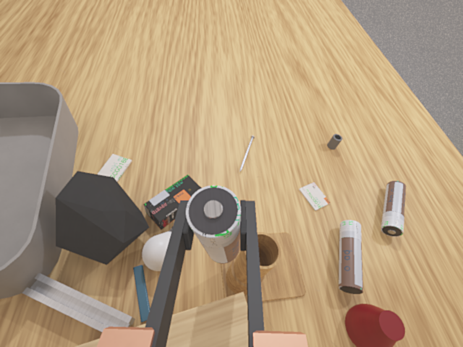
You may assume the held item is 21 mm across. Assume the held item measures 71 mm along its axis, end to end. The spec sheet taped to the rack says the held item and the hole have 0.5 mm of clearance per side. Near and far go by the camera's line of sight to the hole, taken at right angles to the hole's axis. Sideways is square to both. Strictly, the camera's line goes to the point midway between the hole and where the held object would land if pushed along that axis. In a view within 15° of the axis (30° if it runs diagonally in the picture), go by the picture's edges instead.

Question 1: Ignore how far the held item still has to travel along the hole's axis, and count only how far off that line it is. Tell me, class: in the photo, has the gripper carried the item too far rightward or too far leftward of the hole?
It has carried it too far leftward.
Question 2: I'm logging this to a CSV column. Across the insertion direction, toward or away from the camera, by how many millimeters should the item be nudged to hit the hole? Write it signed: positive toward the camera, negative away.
-15.9
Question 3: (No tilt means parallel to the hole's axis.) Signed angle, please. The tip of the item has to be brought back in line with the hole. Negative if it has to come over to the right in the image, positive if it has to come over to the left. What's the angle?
4°
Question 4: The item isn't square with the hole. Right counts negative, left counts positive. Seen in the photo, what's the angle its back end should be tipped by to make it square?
-4°
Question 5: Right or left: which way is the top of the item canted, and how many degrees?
Left, 4 degrees
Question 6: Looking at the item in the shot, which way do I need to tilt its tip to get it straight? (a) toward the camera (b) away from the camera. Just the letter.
a
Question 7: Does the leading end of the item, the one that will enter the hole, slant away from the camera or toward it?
away
